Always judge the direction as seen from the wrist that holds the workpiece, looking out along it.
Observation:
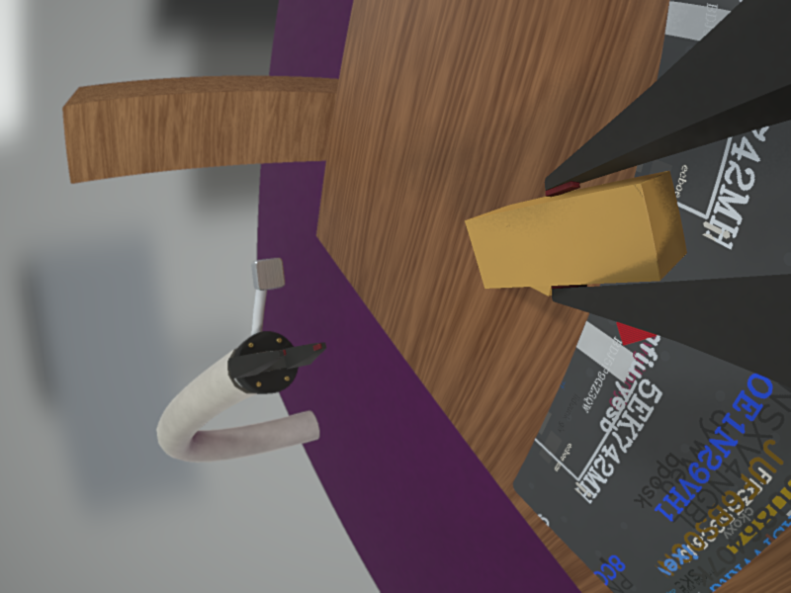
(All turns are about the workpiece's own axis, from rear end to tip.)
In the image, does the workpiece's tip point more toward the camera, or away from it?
away
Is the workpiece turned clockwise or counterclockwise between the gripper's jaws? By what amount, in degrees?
20 degrees counterclockwise
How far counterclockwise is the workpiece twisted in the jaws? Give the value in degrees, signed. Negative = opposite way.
20
